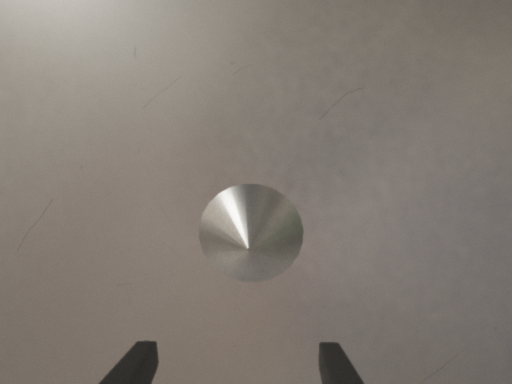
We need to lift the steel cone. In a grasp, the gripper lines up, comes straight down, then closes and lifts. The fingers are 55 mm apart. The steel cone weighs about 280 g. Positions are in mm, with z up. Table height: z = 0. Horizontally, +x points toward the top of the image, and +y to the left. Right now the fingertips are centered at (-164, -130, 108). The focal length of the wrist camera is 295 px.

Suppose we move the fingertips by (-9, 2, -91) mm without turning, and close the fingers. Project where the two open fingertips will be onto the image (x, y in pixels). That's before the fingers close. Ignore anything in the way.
(205, 258) and (289, 258)

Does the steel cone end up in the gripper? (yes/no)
no

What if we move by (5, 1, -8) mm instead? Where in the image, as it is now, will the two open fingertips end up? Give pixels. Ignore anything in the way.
(160, 323) and (312, 324)

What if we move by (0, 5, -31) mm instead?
(171, 299) and (295, 300)

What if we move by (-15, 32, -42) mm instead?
(126, 312) and (236, 312)

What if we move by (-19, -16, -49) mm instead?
(224, 313) and (331, 314)
